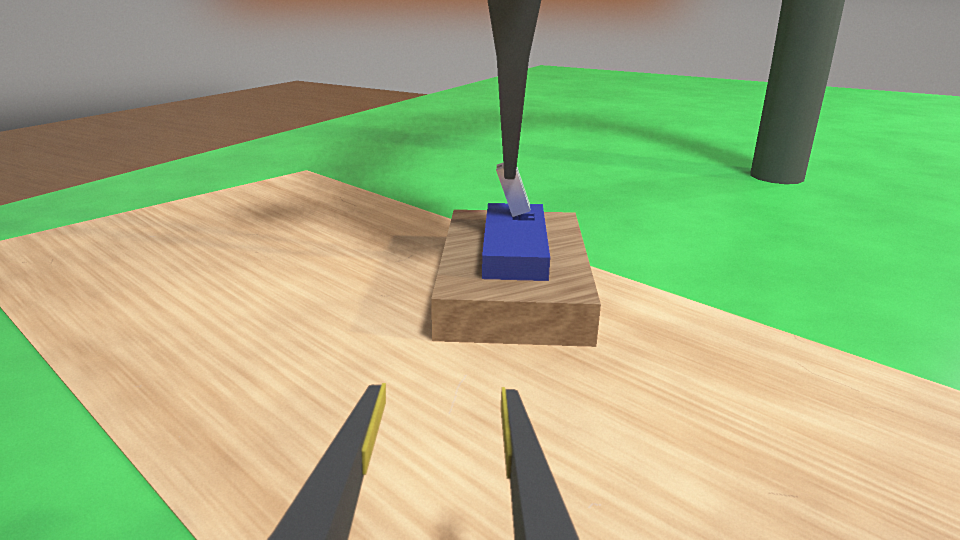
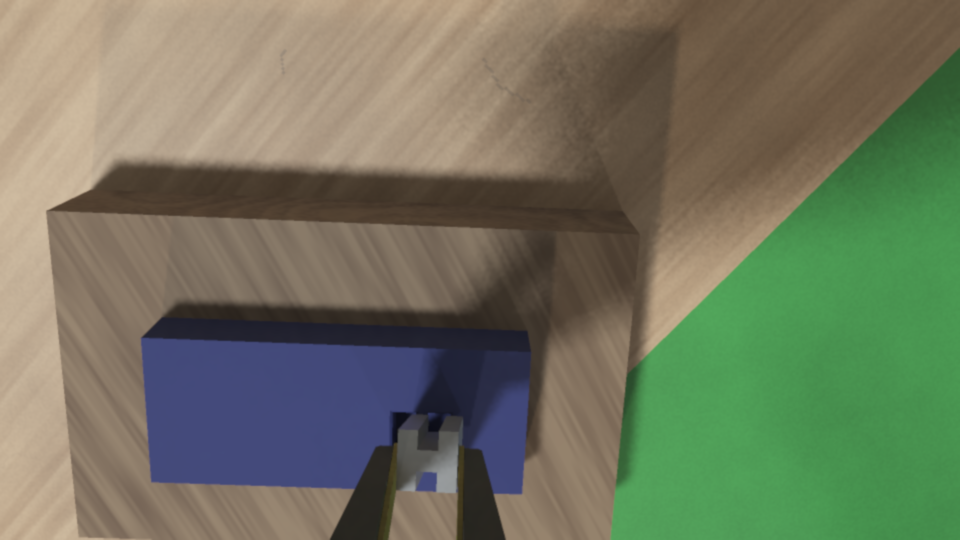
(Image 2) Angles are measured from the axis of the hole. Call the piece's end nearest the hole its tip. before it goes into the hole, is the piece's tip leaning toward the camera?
no

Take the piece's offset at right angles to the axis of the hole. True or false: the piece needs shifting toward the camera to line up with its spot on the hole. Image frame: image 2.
False

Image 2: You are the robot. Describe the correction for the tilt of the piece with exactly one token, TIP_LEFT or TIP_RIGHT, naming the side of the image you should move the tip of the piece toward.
TIP_LEFT

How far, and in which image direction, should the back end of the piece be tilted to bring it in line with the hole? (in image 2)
3° to the right

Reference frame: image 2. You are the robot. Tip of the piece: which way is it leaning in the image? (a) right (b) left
a

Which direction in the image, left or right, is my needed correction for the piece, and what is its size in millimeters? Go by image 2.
Left, 3 mm

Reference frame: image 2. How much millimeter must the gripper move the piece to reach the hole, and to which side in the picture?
3 mm to the left
